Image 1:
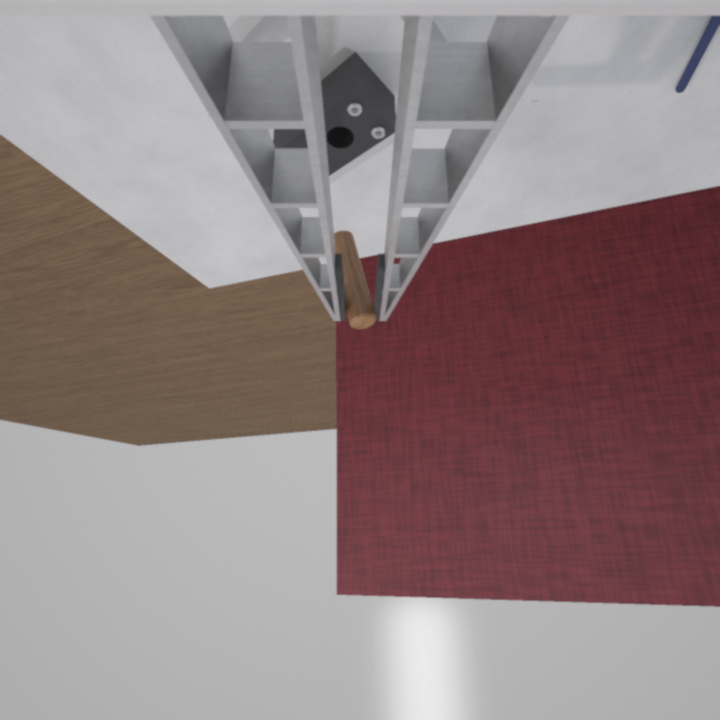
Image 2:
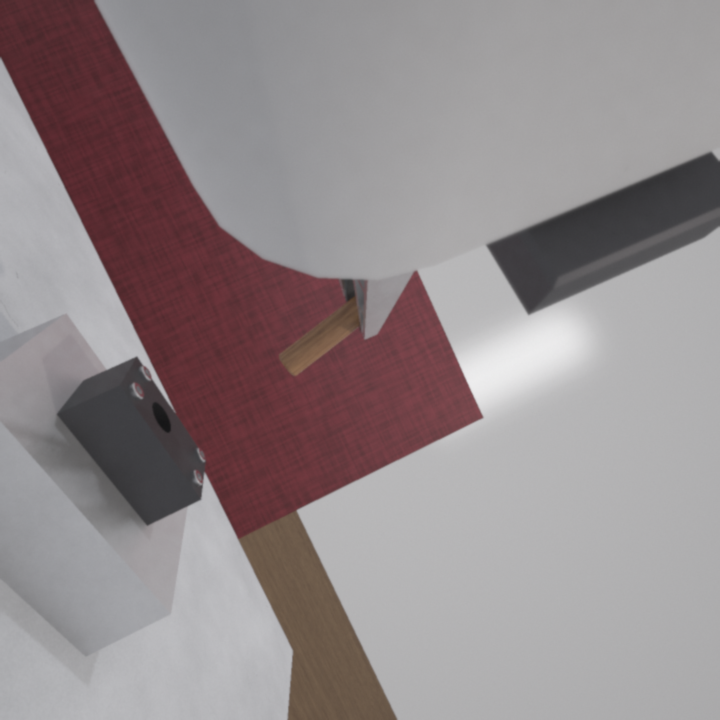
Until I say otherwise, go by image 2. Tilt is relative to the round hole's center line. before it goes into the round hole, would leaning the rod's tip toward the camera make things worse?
no

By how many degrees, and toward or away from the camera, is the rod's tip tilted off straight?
2 degrees, away from the camera.

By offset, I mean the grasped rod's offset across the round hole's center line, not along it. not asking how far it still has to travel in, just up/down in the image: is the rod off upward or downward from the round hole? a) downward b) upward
a

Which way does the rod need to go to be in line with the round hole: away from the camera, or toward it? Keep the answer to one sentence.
It needs to go toward the camera.

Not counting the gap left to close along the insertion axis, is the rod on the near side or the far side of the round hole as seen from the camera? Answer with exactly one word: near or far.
far

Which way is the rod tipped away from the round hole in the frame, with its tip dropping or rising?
dropping

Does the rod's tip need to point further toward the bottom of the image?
No

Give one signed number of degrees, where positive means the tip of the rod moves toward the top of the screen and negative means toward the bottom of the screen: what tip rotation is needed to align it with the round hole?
13
